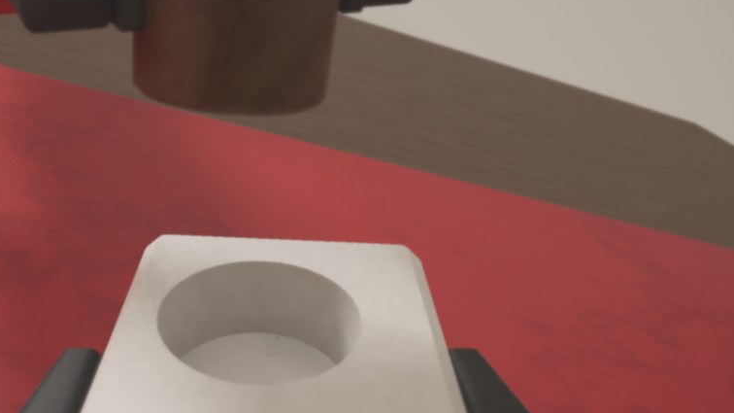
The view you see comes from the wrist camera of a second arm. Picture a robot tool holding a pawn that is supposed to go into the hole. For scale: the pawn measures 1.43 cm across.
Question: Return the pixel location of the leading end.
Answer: (229, 92)
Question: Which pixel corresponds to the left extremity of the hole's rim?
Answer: (157, 313)
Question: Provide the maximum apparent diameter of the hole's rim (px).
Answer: 205
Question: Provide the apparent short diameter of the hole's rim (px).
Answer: 123
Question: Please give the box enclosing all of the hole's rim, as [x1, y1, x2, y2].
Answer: [156, 260, 361, 384]
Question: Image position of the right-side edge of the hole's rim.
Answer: (360, 315)
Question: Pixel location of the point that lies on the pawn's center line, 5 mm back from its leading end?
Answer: (234, 21)
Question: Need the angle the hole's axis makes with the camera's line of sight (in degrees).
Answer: 53
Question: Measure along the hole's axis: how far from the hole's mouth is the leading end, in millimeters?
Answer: 17.1 mm
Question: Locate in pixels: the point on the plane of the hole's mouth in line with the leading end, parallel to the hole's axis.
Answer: (230, 282)
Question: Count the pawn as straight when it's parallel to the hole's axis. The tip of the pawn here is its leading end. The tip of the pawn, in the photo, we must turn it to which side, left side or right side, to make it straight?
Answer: right
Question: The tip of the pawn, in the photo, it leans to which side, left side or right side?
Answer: left
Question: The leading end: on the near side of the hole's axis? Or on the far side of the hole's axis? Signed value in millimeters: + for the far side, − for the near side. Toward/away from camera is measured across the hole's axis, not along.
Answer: 4.7
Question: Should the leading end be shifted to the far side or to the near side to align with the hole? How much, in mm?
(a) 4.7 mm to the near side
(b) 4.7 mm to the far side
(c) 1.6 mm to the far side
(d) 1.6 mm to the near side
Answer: a
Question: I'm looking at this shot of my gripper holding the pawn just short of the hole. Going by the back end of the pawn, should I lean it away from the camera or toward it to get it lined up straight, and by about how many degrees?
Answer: Toward the camera, 5°
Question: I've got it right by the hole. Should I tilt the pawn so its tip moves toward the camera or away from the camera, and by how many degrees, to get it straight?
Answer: Tip away from the camera, 5°
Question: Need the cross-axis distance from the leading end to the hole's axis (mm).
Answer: 5.3
